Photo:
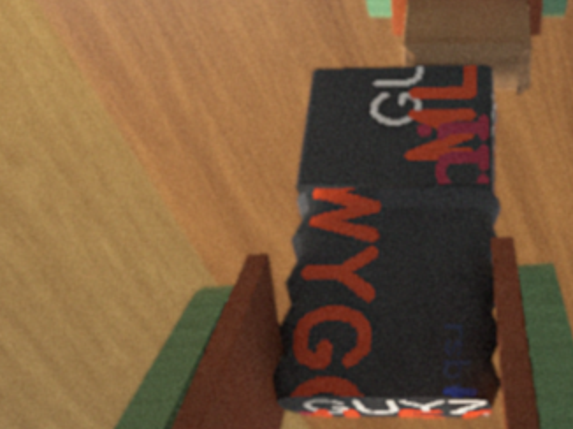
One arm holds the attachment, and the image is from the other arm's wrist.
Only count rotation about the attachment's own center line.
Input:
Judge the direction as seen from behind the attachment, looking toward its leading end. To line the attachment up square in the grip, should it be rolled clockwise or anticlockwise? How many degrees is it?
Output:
clockwise, 2°
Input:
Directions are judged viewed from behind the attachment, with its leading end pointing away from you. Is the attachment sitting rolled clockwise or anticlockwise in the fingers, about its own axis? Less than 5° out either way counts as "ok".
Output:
ok
